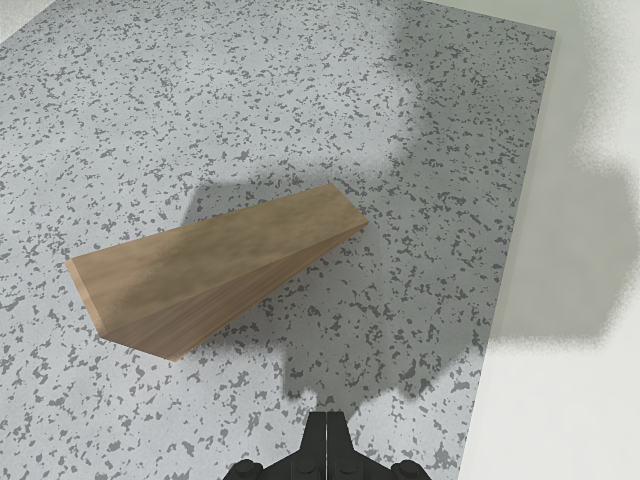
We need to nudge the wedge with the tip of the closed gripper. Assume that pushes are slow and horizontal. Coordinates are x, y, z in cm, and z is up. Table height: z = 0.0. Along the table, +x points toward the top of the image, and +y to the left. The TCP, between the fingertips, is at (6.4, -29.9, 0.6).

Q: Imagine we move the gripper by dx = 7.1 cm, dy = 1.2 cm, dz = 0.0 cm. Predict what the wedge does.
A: It slides, and turns counterclockwise by about 25° (seen from above).
